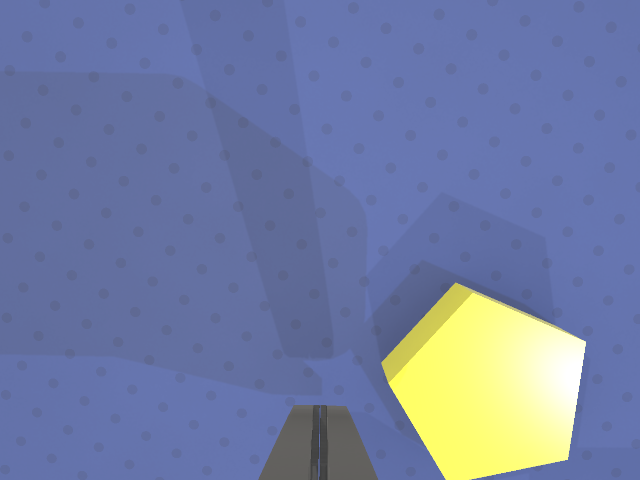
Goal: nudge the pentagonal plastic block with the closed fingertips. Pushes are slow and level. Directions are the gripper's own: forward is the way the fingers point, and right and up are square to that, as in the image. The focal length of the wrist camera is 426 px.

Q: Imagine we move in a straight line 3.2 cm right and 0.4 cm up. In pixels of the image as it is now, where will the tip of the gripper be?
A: (430, 401)

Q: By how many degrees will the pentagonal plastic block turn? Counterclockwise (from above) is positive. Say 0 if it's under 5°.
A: 0
